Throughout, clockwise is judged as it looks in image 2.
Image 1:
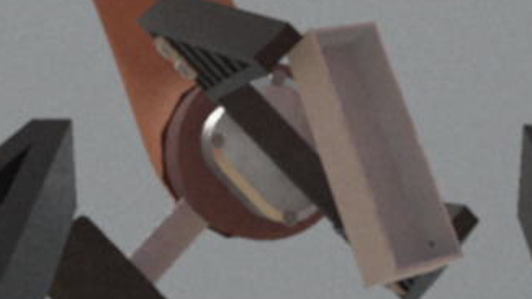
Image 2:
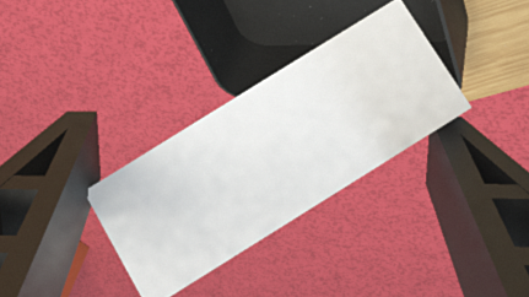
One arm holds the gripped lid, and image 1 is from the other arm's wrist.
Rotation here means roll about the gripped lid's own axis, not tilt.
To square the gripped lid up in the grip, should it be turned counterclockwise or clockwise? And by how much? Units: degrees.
Clockwise, 32 deg
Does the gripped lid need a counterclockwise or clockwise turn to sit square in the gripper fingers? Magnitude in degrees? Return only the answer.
Clockwise, 32 deg
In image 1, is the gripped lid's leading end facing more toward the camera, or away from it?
Toward
